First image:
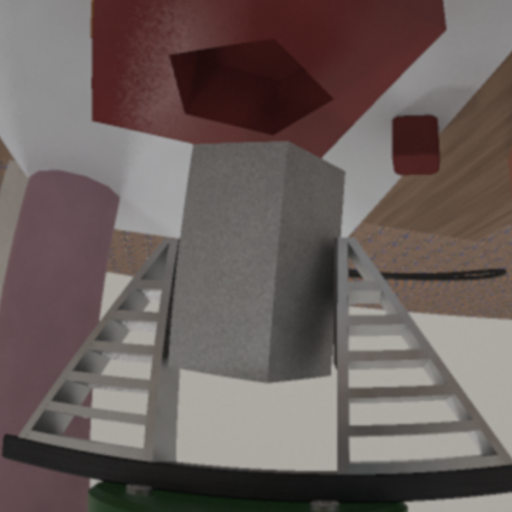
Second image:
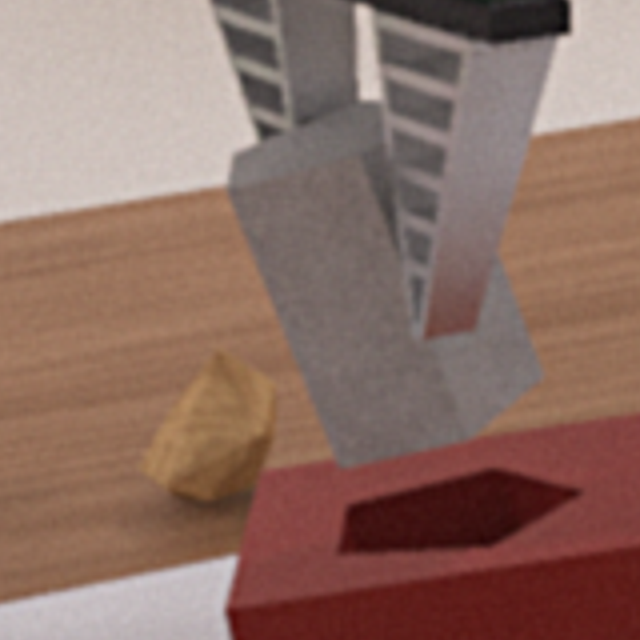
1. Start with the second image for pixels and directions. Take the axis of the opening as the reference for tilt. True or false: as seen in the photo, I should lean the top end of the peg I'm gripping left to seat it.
False
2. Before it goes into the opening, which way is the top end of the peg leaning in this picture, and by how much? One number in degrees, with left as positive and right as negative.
10.3°
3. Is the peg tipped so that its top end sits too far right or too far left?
left
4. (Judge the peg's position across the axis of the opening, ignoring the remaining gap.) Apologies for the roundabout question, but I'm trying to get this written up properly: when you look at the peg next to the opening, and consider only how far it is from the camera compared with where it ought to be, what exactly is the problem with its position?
It's too close to the camera
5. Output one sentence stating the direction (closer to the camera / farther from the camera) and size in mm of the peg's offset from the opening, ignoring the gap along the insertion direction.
The peg is 7.5 mm closer to the camera.
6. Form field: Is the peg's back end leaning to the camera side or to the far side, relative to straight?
The back end leans 2.0° to the camera side.
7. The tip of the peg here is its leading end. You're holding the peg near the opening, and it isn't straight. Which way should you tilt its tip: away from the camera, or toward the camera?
toward
